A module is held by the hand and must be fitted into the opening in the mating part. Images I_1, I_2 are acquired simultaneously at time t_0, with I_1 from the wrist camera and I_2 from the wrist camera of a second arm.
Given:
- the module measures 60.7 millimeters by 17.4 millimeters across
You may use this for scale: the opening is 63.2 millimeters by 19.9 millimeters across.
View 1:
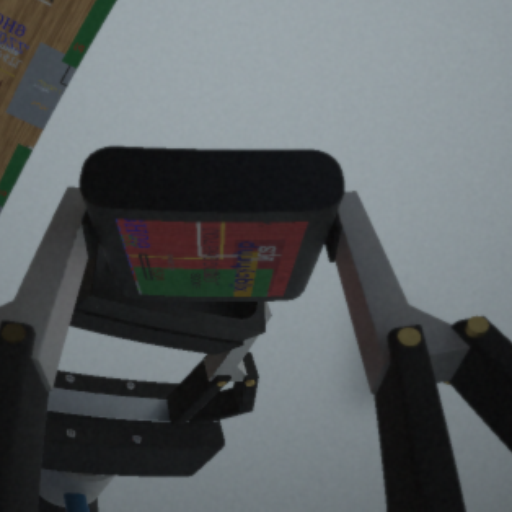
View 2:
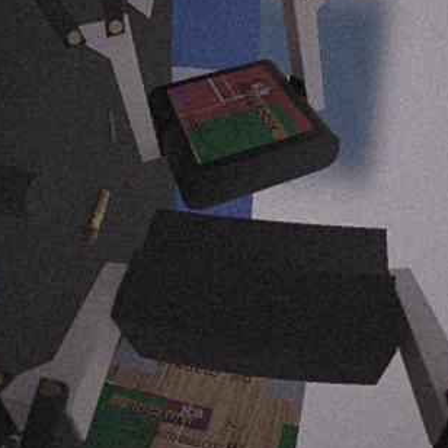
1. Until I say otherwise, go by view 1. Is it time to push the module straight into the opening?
No. Tilt the module's back end 19.6 deg down in the image and 24.7 deg away from the camera, pivoting on its leading end. Move the module 2.3 mm up in the image and 7.9 mm away from the camera. Then guide it straight in.
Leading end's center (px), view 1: [211, 277]
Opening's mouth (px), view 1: [186, 284]
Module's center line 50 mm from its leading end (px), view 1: [212, 196]
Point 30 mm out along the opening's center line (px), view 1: [231, 257]
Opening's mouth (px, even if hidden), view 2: [269, 244]
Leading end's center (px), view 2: [265, 173]
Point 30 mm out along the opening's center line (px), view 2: [280, 177]
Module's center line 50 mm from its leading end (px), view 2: [219, 97]
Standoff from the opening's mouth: 25.5 mm
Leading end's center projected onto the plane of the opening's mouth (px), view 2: [254, 231]
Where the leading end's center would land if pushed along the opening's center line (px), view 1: [174, 297]
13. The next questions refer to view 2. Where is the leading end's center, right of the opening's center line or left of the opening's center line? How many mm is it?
Left, 5.6 mm
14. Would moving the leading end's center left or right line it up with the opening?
Right
